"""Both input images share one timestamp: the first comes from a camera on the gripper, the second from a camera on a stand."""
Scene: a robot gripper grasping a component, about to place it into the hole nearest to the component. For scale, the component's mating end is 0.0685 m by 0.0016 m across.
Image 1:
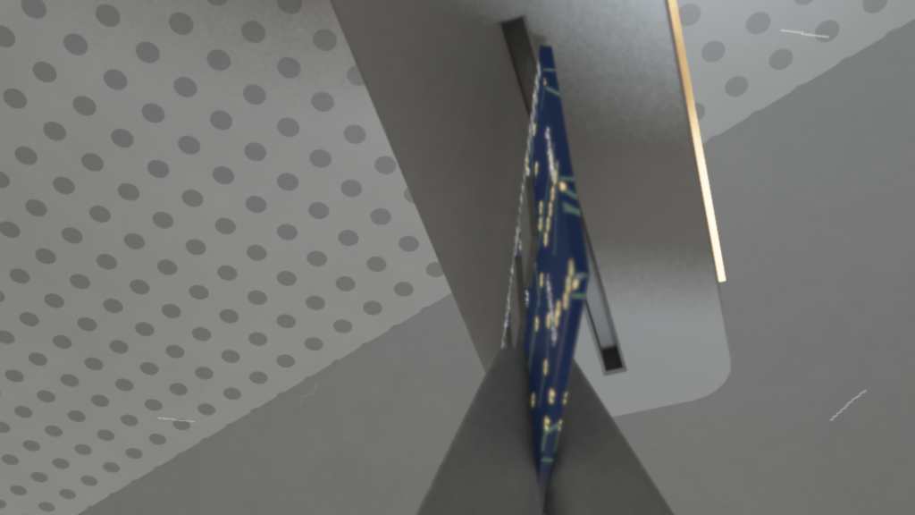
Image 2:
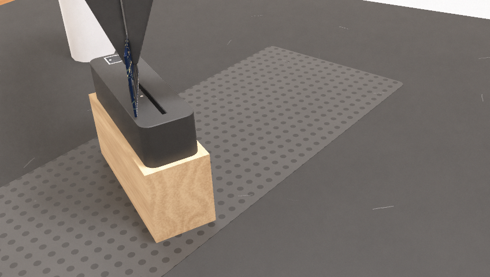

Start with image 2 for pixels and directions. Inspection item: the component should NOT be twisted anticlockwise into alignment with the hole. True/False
False

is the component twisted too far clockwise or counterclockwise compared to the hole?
clockwise

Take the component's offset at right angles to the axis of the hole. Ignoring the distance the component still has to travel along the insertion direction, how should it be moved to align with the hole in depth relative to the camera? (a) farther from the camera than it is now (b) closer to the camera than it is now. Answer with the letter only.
a

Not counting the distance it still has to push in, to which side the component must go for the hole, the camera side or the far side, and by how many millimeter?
To the far side, 2.7 mm.
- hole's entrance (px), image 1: (570, 221)
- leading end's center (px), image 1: (519, 245)
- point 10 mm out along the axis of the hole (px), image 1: (576, 262)
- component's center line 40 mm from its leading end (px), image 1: (535, 445)
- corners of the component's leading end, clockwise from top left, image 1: (538, 53), (550, 54), (505, 389), (496, 389)
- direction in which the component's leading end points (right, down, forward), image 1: [0.00, -0.63, 0.78]
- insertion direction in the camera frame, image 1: [0.00, -0.63, 0.78]
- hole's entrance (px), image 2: (147, 94)
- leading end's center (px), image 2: (137, 95)
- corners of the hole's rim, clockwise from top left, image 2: (131, 78), (134, 77), (166, 112), (162, 114)
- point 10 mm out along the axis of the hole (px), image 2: (146, 83)
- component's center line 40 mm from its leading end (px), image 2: (128, 47)
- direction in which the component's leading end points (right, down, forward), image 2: [0.04, 0.84, 0.54]
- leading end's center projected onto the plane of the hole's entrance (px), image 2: (137, 97)
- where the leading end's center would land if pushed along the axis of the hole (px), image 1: (518, 236)

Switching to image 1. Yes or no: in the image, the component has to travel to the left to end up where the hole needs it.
No

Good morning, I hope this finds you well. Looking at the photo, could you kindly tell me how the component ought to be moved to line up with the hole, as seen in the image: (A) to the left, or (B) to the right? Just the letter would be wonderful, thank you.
B
